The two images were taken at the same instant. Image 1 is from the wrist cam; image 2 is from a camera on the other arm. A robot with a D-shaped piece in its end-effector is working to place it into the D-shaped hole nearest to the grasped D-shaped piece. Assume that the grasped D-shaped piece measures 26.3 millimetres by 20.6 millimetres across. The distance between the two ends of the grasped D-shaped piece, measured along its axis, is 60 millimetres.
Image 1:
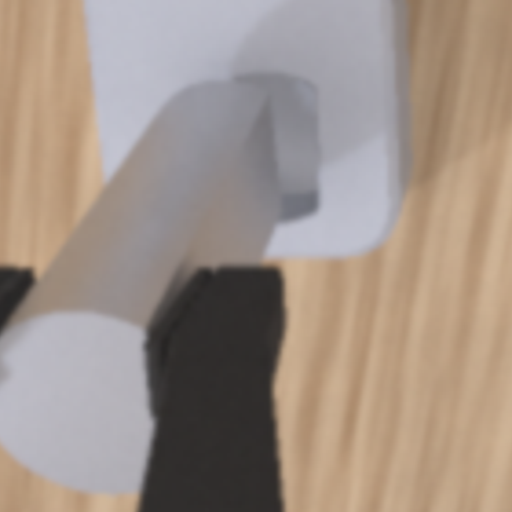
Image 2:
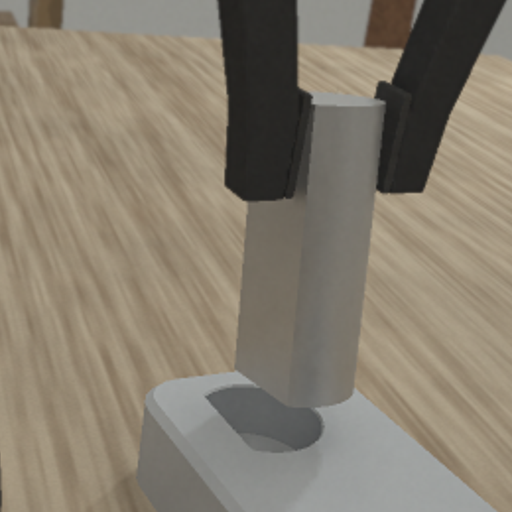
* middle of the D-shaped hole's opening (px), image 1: (271, 149)
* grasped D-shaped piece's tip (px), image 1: (230, 153)
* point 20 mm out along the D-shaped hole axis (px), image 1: (241, 195)
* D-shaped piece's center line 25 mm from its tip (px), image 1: (184, 238)
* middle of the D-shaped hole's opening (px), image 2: (259, 416)
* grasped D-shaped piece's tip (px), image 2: (290, 383)
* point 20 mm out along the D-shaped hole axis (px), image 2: (273, 333)
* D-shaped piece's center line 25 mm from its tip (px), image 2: (301, 268)
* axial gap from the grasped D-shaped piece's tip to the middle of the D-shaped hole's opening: 9.1 mm
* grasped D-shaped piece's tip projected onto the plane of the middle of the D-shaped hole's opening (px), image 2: (283, 420)
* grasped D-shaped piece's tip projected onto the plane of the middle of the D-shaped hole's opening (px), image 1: (244, 134)

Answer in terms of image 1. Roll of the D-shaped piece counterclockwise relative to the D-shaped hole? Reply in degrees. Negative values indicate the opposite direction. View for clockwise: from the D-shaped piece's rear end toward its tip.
0

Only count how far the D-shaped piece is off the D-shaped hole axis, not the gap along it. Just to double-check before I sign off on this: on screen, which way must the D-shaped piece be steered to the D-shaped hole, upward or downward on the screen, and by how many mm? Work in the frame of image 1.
Downward, 2.6 mm

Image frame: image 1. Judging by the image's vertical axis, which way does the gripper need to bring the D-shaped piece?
Down

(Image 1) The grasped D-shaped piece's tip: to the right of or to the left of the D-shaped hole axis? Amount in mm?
4.4 mm left

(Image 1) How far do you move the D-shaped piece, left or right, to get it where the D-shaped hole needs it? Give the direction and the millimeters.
4.4 mm right

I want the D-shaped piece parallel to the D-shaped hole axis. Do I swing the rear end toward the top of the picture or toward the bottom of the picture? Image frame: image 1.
up

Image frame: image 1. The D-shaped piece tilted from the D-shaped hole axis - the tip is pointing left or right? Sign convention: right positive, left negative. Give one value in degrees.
1
